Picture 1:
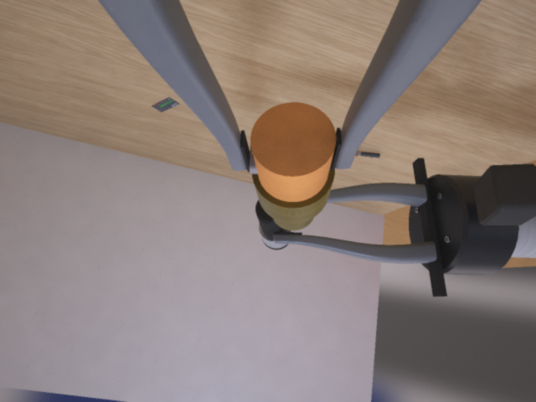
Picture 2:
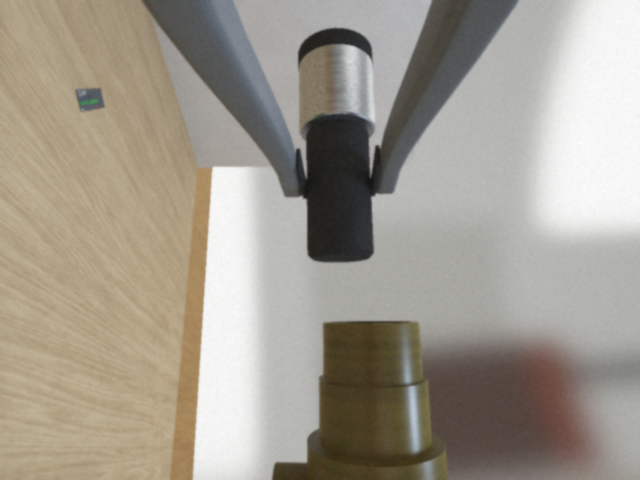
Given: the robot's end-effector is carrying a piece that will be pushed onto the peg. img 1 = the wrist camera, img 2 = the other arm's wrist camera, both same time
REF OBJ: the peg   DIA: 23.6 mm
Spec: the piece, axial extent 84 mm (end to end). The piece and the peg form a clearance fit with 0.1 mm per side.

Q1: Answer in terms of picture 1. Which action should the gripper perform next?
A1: Move the piece 14.3 mm to the left and 9.7 mm away from the viewer. Then push it straight on.
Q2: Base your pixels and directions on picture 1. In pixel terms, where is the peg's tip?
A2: (271, 207)
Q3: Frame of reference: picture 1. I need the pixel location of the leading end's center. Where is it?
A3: (293, 208)
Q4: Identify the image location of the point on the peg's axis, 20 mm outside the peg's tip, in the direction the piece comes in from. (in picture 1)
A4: (269, 197)
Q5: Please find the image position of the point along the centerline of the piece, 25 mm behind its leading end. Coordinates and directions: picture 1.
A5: (293, 194)
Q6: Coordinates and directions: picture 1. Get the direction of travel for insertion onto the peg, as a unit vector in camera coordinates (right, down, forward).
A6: [0.08, 0.34, 0.94]
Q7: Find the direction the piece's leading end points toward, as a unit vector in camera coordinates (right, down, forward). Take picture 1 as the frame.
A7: [0.08, 0.34, 0.94]
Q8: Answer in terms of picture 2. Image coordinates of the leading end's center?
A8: (370, 322)
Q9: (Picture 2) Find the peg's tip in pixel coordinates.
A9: (340, 258)
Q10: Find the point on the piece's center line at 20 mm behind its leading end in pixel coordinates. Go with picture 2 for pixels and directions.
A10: (372, 392)
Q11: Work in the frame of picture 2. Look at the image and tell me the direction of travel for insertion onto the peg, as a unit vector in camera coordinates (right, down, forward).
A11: [-0.02, -0.98, 0.19]
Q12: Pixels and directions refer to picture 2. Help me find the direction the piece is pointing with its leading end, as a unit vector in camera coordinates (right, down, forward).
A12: [-0.01, -0.98, 0.18]
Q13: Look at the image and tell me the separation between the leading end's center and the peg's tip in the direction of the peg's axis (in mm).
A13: 21.6
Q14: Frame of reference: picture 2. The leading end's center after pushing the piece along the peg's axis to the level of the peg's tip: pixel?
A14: (367, 251)
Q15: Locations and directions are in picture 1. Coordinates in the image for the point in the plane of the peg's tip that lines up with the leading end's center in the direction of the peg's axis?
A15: (292, 218)
